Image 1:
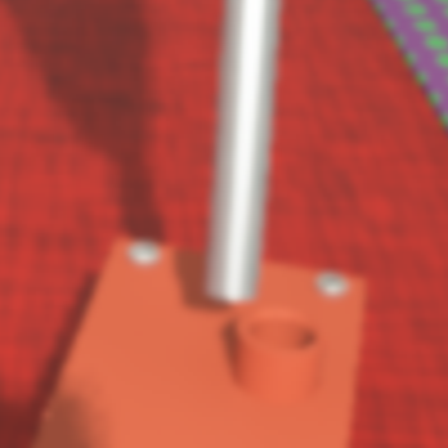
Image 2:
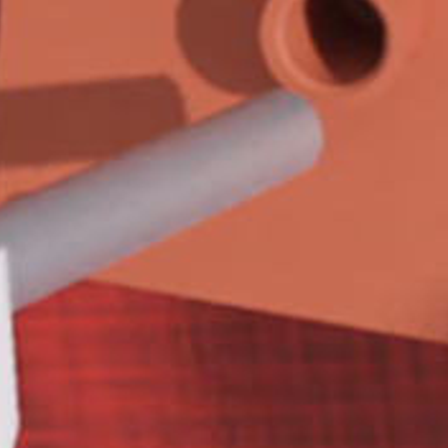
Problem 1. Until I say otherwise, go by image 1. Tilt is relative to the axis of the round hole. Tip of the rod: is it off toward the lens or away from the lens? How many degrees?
Toward the lens, 21°

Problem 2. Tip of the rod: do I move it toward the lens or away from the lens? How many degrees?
Away from the lens, 21°

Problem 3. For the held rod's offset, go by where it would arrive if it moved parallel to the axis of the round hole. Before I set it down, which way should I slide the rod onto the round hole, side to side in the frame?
Right

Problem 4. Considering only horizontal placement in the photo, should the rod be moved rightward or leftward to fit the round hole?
It should be moved rightward.

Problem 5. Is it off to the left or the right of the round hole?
left

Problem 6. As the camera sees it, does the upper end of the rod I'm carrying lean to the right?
No

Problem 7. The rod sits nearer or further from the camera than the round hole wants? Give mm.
Further, 3.0 mm.

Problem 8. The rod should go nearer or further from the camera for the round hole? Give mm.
Nearer, 3.0 mm.

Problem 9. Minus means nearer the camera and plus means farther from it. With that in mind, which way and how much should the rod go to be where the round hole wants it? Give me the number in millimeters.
-3.0 mm
